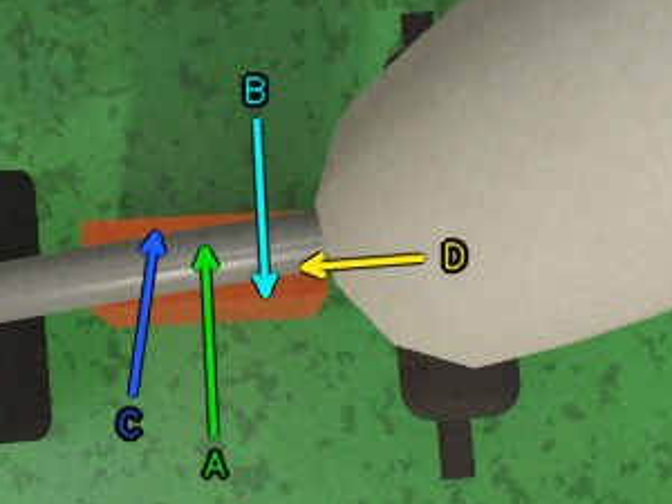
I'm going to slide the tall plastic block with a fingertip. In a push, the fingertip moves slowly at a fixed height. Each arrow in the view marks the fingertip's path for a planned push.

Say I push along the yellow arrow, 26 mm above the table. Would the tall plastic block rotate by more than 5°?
No
